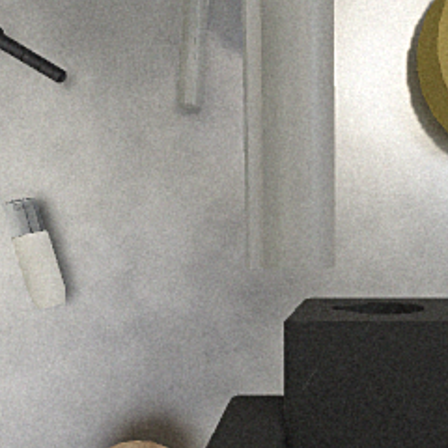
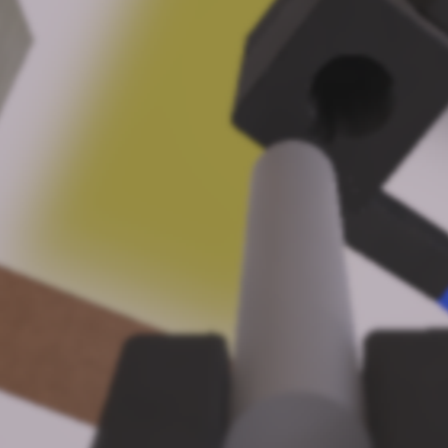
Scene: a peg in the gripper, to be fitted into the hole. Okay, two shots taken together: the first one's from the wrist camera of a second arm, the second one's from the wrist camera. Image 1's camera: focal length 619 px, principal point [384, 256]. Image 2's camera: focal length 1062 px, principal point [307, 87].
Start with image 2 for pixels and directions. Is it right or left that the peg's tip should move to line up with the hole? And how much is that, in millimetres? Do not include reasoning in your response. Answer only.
Right, 9.5 mm

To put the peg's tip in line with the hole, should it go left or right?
Right

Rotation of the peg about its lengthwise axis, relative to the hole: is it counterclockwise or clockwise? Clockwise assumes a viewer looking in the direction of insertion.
Counterclockwise

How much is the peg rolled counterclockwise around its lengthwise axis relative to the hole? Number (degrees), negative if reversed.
24

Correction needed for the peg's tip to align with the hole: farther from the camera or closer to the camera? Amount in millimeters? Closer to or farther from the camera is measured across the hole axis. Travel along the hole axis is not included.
Closer, 9.2 mm

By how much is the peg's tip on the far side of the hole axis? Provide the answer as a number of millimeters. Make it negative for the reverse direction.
9.2

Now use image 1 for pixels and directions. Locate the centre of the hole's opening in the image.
[384, 307]

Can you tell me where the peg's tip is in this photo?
[297, 266]

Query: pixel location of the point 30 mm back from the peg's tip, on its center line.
[295, 65]

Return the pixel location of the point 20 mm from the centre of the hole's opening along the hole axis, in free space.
[384, 175]

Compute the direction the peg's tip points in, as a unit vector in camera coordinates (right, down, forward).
[0.00, 1.00, 0.06]

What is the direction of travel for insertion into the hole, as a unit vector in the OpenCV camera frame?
[0.00, 1.00, 0.06]

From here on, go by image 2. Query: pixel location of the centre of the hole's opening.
[352, 96]

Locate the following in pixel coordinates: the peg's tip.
[292, 181]

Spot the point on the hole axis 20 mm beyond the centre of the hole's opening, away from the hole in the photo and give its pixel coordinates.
[362, 137]

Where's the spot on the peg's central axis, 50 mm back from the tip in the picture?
[295, 362]

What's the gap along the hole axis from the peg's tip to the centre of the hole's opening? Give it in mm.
6.2 mm

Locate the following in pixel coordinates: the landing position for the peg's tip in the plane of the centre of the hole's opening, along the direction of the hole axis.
[292, 166]

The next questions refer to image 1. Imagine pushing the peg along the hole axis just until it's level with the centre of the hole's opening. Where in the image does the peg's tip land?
[298, 307]

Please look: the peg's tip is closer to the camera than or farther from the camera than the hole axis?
Farther

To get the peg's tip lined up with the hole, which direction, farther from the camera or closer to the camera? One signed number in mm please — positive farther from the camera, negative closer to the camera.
-1.4
